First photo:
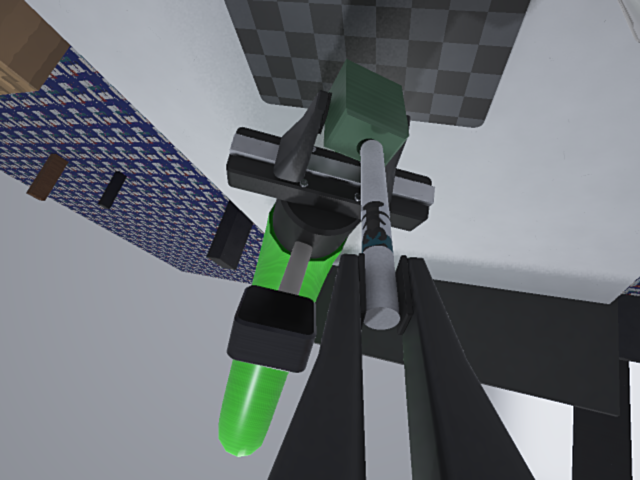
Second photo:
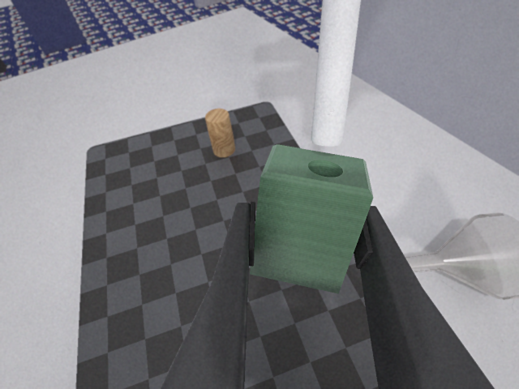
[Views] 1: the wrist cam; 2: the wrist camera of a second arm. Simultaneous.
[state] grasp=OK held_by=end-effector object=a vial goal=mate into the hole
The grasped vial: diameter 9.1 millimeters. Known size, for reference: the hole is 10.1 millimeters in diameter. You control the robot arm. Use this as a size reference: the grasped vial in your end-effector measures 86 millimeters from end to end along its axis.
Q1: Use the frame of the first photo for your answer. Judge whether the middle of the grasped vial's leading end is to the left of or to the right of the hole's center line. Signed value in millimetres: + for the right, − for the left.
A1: 2
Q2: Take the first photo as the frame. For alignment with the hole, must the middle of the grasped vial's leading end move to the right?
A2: No
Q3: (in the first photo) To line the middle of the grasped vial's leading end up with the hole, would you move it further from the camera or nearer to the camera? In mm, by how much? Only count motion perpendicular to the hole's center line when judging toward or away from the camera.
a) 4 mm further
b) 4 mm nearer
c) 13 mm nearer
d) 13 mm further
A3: a
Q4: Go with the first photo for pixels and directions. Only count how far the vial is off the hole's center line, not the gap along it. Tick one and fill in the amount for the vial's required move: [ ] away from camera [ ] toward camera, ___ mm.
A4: Away from camera, 4 mm
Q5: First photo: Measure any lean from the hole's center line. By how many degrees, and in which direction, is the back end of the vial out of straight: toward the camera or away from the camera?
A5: 11.2°, toward the camera
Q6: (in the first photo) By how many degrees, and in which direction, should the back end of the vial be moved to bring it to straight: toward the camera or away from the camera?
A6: 11.2°, away from the camera
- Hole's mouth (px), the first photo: (368, 147)
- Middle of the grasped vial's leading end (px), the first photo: (371, 149)
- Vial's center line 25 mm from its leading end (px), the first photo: (373, 182)
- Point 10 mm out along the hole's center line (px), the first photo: (368, 163)
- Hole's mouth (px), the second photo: (325, 168)
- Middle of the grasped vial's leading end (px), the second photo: (326, 142)
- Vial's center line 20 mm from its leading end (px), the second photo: (334, 68)
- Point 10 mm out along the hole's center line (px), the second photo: (333, 135)
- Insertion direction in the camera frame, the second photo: [-0.09, 0.83, 0.55]
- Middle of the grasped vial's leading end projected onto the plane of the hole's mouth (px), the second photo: (322, 161)
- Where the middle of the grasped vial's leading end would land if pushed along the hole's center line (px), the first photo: (371, 139)
